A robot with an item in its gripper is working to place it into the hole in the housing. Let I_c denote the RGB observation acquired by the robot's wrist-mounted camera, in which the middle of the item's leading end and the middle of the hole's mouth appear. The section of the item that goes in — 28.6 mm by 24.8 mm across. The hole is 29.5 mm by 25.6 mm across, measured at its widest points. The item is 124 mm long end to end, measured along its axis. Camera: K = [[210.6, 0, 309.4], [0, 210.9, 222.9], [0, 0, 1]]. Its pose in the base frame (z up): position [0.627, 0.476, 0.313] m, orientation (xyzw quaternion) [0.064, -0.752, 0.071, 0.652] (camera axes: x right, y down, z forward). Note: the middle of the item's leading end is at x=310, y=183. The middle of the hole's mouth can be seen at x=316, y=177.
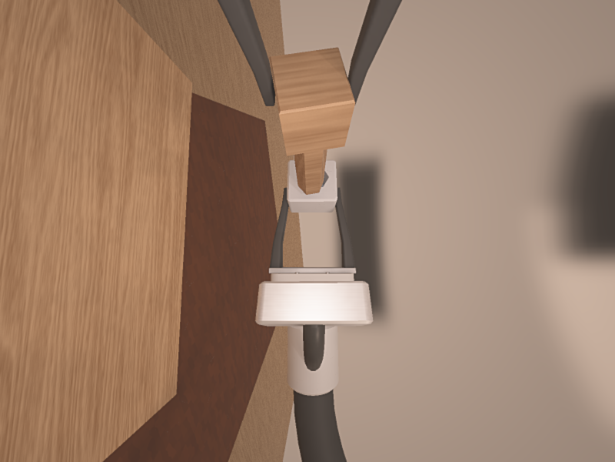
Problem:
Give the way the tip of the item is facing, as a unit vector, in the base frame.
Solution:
[-0.99, 0.09, -0.14]

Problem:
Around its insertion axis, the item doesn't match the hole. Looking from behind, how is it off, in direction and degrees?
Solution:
Counter-clockwise by 10°

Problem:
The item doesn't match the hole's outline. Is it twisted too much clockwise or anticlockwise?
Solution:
anticlockwise

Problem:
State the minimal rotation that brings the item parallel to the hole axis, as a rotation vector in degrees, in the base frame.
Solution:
[0, 0, 0]

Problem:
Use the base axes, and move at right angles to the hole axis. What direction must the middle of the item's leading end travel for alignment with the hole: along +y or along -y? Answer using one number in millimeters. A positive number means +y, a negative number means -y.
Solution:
-13.3

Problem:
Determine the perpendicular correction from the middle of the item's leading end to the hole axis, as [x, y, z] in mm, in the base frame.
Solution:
[-2.1, -13.3, 6.5]

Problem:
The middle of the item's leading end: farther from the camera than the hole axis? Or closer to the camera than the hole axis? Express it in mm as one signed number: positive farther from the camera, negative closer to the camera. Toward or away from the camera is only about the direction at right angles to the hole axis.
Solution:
-13.6

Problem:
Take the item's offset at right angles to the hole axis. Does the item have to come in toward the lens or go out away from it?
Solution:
out

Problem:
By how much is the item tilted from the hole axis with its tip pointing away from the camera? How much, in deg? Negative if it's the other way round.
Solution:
0

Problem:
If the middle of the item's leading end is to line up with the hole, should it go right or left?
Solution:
Right

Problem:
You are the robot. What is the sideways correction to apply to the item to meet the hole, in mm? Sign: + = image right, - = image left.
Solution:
+6.4 mm

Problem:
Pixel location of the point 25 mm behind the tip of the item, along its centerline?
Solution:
x=310, y=172

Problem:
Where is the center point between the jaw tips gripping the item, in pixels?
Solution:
x=310, y=98

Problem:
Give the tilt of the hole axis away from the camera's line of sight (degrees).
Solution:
29

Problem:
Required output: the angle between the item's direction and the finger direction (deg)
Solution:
0

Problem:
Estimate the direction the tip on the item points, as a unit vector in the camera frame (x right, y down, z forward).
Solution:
[0.00, 0.28, 0.96]

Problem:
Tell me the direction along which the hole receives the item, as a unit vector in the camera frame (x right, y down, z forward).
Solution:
[0.00, 0.28, 0.96]

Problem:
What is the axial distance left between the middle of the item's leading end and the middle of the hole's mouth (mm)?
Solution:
9.3

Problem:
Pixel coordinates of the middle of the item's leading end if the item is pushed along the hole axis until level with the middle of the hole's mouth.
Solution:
x=310, y=187

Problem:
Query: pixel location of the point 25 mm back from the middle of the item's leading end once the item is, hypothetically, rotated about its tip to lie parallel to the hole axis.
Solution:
x=310, y=172
